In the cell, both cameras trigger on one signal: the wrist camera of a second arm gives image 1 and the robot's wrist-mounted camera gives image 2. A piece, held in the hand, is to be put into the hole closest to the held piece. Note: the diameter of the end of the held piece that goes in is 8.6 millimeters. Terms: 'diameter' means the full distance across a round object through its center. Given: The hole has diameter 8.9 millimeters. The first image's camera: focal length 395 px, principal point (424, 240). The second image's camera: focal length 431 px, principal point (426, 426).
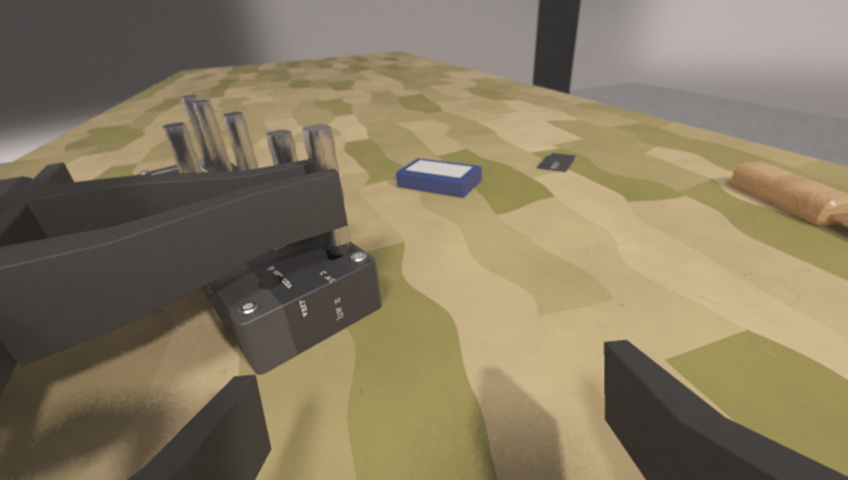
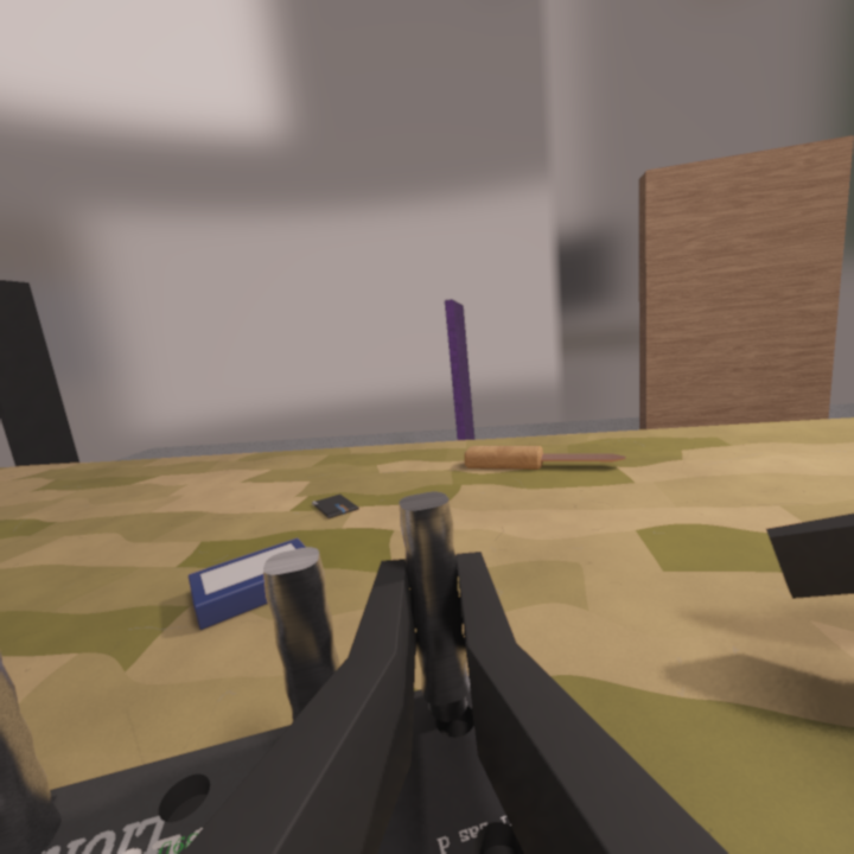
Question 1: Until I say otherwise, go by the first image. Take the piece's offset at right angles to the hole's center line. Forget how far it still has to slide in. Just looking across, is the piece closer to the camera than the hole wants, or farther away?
farther away

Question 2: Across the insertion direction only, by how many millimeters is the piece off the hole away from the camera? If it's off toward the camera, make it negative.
+2.1 mm

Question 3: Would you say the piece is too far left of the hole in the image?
No
